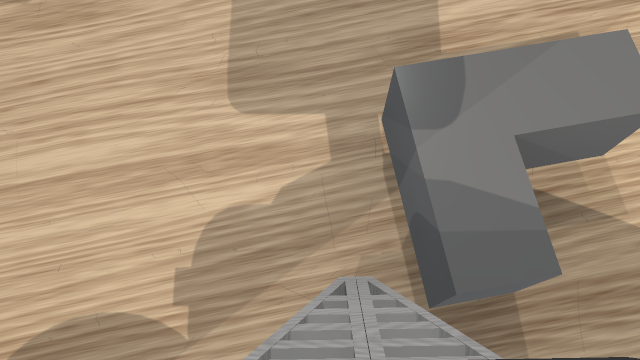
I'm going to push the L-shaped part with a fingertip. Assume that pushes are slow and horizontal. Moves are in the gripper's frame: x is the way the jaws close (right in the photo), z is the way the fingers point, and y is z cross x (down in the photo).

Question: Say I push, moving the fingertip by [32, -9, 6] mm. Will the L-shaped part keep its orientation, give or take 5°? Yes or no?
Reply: No
